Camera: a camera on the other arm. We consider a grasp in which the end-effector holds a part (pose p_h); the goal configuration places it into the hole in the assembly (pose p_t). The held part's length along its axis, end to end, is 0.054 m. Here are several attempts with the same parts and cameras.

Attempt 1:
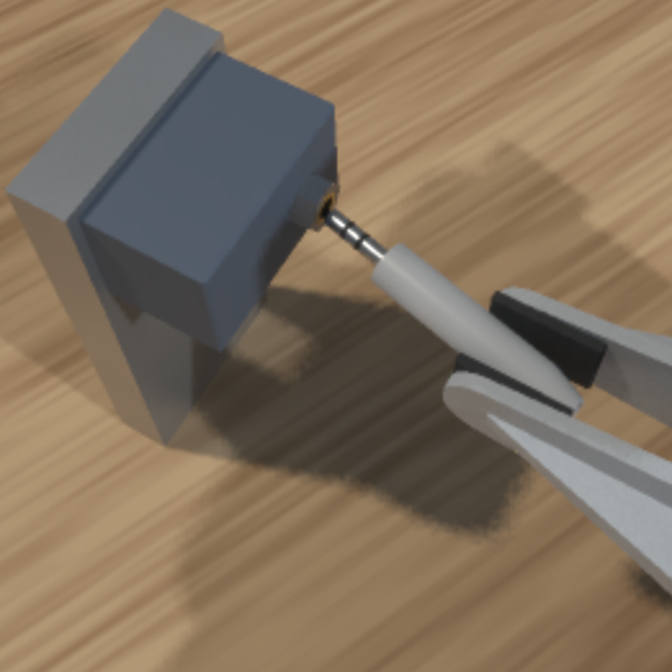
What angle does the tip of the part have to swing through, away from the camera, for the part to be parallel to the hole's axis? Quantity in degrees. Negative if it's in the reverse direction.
-5

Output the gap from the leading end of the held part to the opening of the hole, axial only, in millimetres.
0.8

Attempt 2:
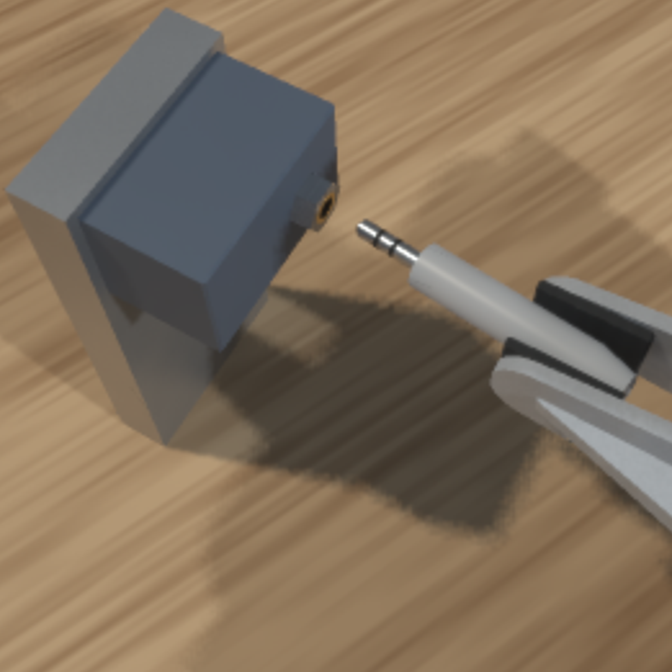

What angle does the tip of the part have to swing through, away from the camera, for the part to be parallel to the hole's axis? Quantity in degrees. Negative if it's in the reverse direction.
-9

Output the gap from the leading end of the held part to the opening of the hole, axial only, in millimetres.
6.2

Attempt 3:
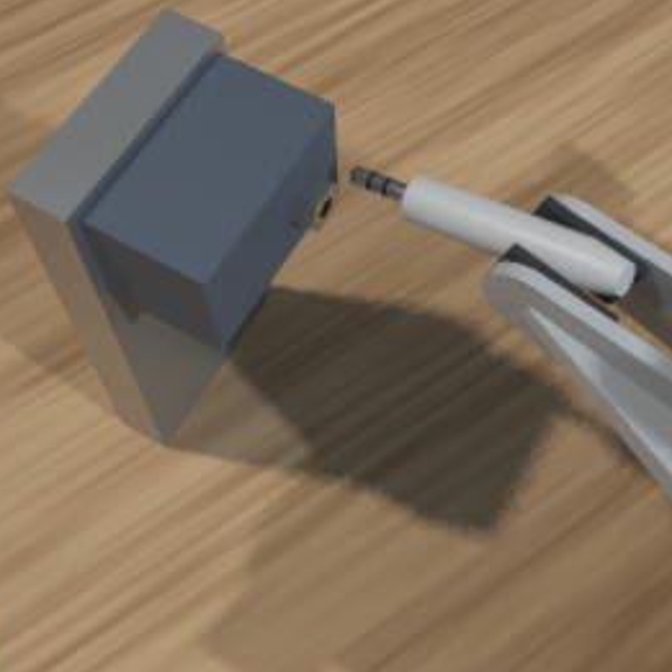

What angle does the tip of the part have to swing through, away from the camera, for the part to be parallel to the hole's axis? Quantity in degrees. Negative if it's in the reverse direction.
-18

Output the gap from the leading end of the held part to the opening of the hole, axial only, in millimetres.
0.5

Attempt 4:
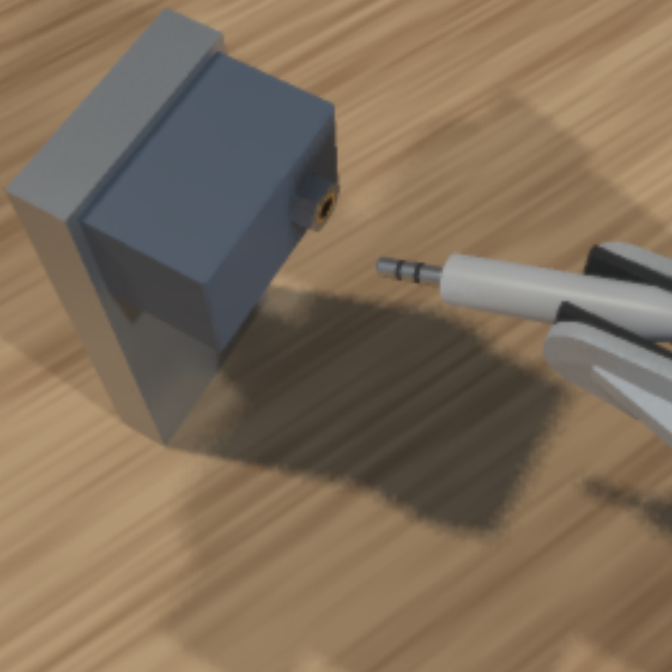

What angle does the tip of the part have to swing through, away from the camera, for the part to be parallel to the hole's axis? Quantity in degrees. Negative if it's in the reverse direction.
-17

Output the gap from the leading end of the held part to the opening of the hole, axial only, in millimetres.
13.8

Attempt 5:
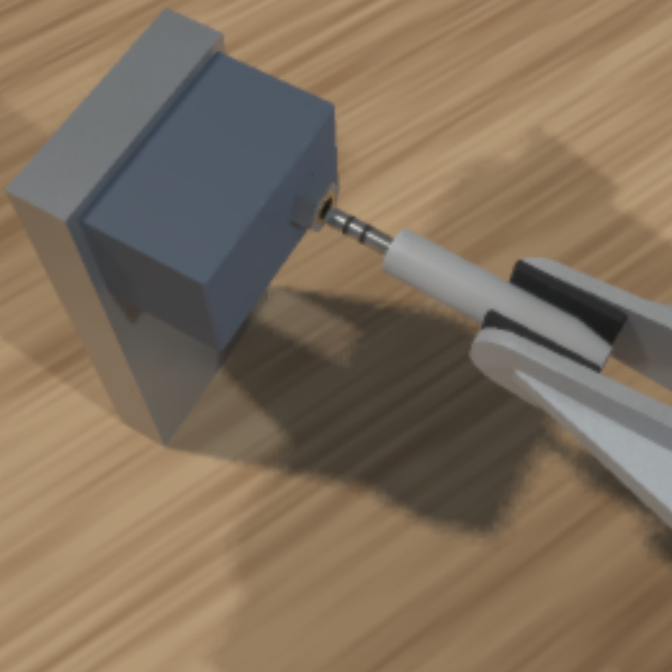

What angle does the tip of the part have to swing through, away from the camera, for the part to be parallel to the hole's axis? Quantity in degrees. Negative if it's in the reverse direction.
-1

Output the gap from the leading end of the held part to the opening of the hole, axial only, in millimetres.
0.2
